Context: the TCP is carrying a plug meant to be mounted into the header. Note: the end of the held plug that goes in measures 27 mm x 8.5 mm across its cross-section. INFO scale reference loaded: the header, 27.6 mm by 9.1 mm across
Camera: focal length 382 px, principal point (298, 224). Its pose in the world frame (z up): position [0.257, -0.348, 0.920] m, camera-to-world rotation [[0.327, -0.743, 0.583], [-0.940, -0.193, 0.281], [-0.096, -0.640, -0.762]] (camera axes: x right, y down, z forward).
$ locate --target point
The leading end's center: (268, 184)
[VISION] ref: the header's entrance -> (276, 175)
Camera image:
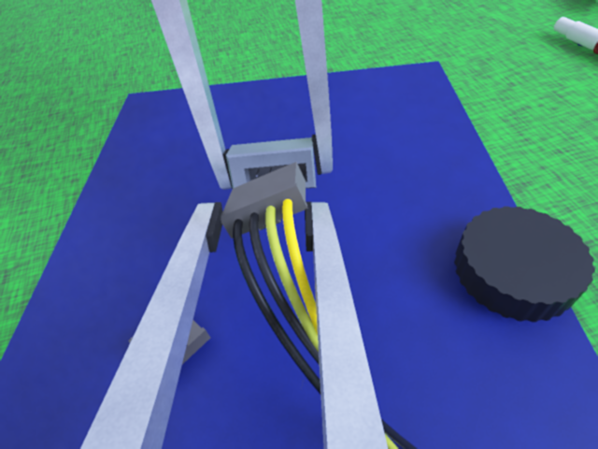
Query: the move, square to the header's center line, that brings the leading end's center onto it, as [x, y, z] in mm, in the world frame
[-1.7, -1.2, -5.2]
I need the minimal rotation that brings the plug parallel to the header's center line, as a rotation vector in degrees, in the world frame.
[0, 0, 0]
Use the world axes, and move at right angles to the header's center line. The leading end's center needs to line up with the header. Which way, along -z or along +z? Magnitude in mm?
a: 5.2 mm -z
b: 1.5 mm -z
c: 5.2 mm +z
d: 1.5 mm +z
a
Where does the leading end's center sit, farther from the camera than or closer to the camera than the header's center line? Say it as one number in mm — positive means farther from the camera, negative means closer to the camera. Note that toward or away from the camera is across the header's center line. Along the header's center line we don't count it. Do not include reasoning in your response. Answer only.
-5.1
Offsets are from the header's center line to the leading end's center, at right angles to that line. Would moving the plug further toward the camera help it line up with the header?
No
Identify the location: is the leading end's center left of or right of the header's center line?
left
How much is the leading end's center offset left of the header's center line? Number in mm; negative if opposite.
2.2
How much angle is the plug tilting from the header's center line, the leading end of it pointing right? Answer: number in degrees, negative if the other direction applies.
0
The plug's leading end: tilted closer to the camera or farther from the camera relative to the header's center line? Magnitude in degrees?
0°
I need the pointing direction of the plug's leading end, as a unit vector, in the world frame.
[0.87, 0.33, -0.37]
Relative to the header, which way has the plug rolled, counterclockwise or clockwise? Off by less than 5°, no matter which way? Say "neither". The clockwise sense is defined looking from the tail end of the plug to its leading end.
counterclockwise
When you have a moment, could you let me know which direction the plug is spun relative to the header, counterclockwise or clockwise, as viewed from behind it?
Counterclockwise
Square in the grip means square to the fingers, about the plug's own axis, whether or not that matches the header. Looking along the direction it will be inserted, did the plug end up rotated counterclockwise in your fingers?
Yes
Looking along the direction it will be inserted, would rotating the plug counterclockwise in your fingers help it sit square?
No
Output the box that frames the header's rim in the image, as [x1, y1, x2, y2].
[244, 162, 307, 187]
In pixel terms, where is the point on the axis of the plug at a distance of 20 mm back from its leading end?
(264, 207)
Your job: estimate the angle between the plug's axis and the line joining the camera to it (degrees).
23°
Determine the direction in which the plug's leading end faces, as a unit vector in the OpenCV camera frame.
[0.01, -0.48, 0.88]
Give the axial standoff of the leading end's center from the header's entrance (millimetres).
23.8 mm
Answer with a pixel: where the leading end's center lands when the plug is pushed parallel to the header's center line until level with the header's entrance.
(273, 163)
